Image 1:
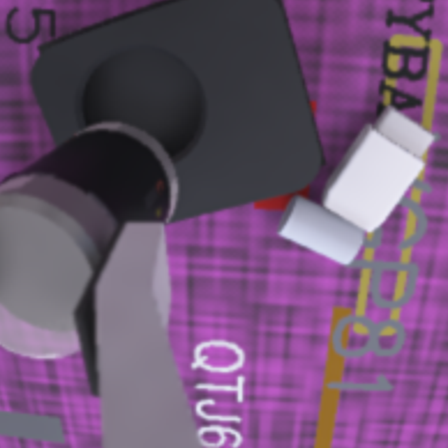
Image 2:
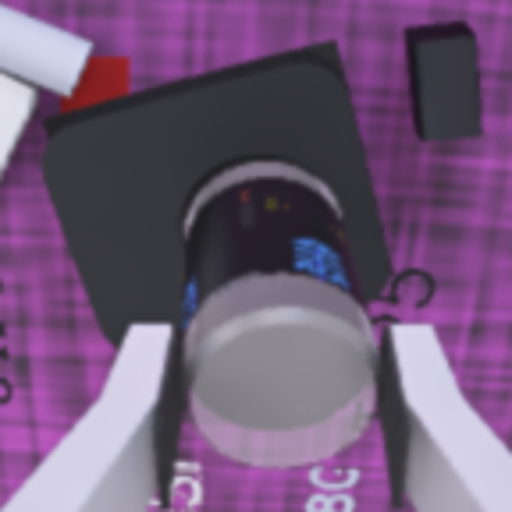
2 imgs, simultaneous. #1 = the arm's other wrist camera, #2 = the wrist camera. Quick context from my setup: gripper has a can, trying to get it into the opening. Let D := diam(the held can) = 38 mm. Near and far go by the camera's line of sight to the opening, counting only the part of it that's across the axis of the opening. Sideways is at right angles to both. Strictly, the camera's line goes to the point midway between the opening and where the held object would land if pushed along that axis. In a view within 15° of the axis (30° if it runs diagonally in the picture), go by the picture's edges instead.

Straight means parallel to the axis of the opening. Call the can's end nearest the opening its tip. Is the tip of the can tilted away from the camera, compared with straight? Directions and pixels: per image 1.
Yes
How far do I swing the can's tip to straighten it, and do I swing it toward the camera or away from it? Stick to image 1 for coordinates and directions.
3°, toward the camera
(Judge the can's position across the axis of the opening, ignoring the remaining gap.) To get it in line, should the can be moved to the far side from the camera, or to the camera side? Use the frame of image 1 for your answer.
To the camera side, 11.5 mm.
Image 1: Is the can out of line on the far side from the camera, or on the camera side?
On the far side from the camera, 11.5 mm.
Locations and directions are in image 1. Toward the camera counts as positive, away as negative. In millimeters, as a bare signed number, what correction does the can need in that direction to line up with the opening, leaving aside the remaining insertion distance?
11.5
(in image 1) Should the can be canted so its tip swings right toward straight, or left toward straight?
Left
